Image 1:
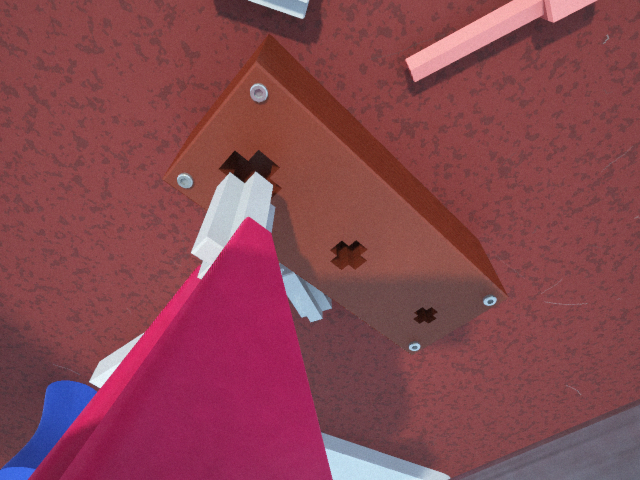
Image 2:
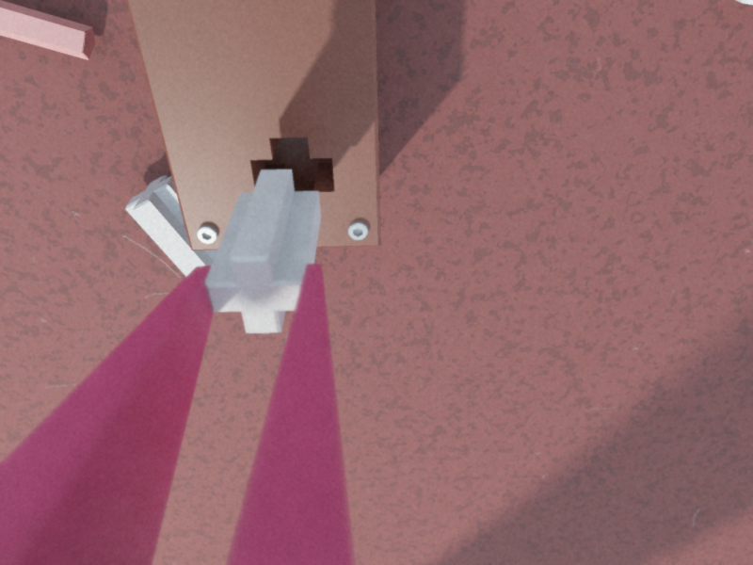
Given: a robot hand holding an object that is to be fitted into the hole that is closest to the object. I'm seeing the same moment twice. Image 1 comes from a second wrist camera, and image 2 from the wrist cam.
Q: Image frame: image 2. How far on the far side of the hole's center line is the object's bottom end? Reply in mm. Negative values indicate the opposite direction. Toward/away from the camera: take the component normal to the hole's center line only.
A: 0.5
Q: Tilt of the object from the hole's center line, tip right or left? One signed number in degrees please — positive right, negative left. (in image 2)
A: 0
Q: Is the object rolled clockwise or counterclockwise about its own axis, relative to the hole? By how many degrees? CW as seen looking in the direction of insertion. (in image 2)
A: 0 deg
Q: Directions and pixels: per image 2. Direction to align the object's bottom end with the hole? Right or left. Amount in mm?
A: Right, 1.0 mm
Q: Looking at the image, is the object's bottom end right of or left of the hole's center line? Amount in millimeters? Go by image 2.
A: Left, 1.0 mm
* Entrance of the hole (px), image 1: (250, 178)
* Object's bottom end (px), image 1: (246, 196)
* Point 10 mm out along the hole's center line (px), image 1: (246, 194)
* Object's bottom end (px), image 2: (281, 203)
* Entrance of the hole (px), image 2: (293, 176)
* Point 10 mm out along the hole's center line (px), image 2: (288, 197)
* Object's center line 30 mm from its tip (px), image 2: (258, 291)
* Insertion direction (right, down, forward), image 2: [-0.01, -0.60, 0.80]
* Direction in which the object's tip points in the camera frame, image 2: [0.00, -0.60, 0.80]
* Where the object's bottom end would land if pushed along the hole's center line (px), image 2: (288, 176)
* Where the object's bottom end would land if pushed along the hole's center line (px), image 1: (252, 176)
